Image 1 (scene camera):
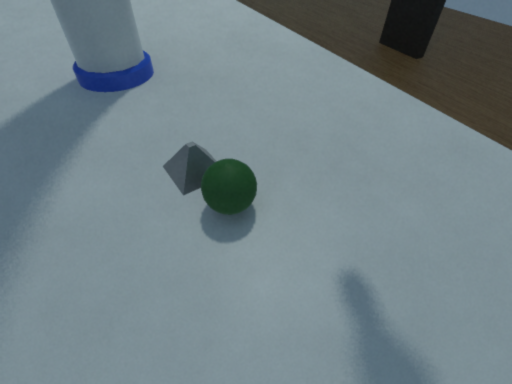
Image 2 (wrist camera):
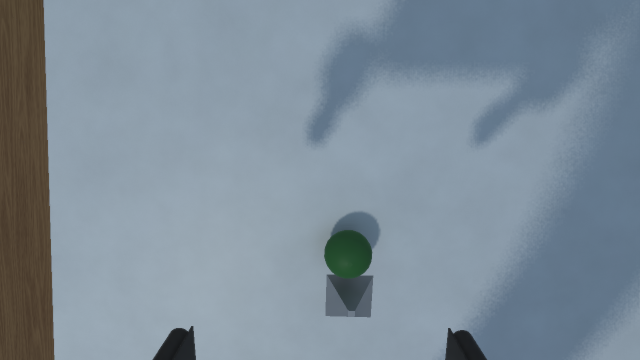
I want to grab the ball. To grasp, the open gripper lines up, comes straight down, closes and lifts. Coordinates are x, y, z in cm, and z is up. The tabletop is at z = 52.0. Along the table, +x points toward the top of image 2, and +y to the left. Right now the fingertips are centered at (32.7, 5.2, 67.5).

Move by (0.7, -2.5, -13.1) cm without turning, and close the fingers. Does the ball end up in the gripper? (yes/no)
no
